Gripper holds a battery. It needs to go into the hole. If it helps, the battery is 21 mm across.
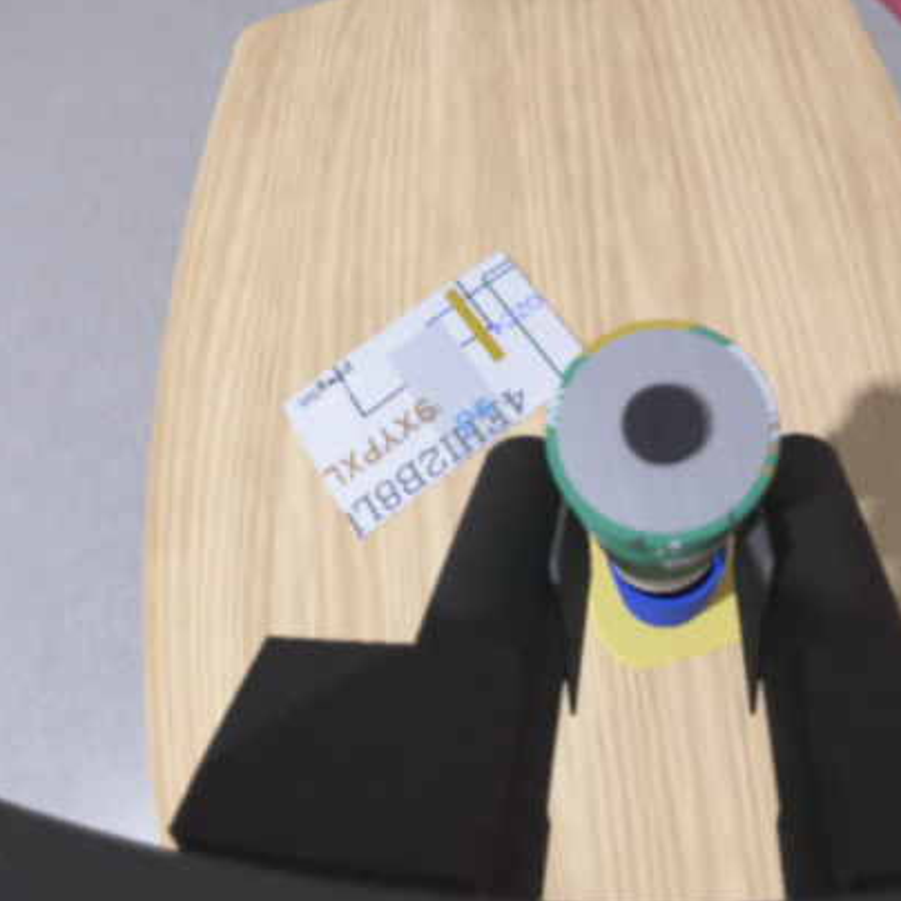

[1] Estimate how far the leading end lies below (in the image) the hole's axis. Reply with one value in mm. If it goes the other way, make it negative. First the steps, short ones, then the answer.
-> Leading end at (660, 533), hole at (666, 545)
Gap along the axis ≈ 15.7 mm
Pushed straight in, it lands at (660, 550)
Its miss has a component of 5.0 px toward the bottom of the picture
Scale that way ≈ 4.85 px/mm
Offset = 5.0 / 4.85 = 1.0 mm
Final answer: +1.0
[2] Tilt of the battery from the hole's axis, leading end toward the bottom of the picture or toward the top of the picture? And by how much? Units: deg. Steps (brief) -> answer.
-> Leading end at (660, 533)
50 mm back along its center line: (662, 474)
If it were straight, that would be at (659, 437)
The difference has a component of 37.1 px toward the bottom of the picture
At about 8.23 px/mm, that's 37.1 / 8.23 = 4.5 mm
Its top leans asin(4.5 / 50) = 5° that way, so its leading end points toward the top of the picture
Final answer: 5 degrees up
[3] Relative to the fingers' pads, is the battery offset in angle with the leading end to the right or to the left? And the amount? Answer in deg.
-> 0 degrees
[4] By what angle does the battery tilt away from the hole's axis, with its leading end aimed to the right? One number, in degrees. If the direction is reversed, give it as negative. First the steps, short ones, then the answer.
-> Leading end at (660, 533)
50 mm back along its center line: (662, 474)
If it were straight, that would be at (659, 437)
The difference has a component of 2.7 px to the right
At about 8.7 px/mm, that's 2.7 / 8.7 = 0.3 mm
Its top leans asin(0.3 / 50) = 0° that way
Final answer: 0
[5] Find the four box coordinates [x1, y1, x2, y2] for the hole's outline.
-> [611, 493, 720, 599]
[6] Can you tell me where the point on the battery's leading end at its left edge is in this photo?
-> (602, 533)
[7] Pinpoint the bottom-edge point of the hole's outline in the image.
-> (666, 600)
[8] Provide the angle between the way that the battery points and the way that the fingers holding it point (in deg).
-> 43
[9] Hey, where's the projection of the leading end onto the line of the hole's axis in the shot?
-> (666, 527)
